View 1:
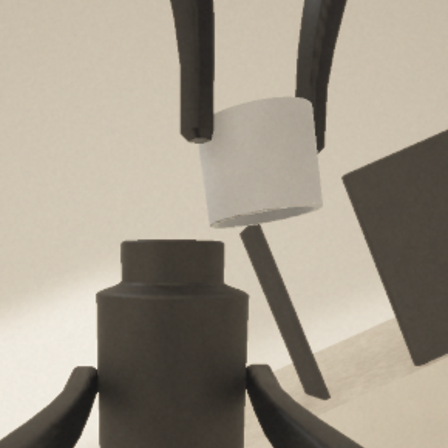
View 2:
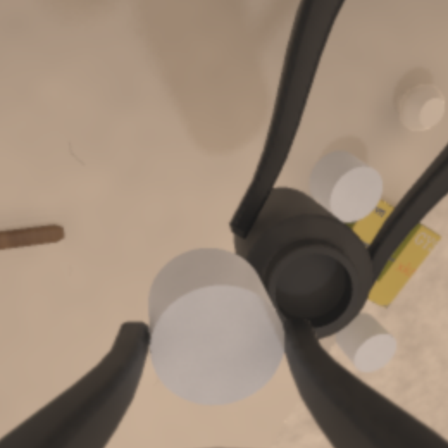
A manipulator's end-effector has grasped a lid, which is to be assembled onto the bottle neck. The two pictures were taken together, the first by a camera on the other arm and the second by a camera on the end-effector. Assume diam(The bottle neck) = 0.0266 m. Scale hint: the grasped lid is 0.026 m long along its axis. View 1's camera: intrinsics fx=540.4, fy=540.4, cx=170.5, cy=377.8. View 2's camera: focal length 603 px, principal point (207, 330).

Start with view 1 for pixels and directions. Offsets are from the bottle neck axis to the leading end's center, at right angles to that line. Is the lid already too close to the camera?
No
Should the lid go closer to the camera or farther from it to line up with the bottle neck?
Closer
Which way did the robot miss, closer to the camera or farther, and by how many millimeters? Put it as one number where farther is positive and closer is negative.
+17.8 mm
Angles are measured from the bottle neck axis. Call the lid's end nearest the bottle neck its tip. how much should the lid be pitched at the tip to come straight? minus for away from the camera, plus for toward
-2°
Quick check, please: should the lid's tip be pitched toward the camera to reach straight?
No
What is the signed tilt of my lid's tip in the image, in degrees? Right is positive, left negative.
9°
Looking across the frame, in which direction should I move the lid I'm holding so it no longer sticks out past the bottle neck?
To the left.
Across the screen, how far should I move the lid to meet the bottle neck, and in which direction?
24.5 mm to the left
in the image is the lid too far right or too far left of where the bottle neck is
too far right
